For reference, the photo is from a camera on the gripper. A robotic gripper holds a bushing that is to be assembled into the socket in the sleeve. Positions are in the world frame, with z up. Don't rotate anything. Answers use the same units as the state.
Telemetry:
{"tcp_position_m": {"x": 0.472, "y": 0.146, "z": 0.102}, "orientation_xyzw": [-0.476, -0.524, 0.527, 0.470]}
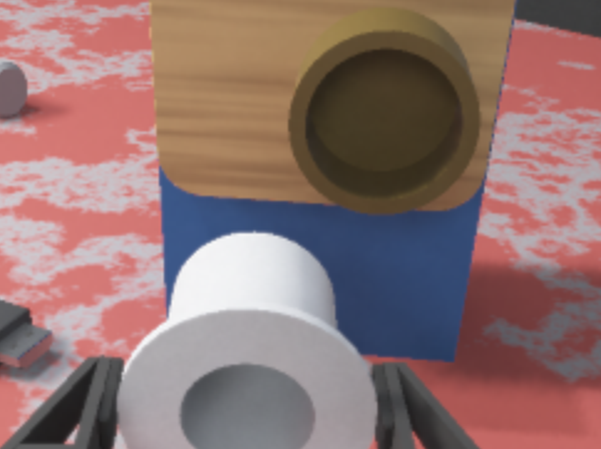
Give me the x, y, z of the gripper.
{"x": 0.472, "y": 0.146, "z": 0.102}
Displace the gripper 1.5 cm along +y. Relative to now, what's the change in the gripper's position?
{"x": 0.000, "y": 0.015, "z": 0.000}
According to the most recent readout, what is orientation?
[-0.476, -0.524, 0.527, 0.470]
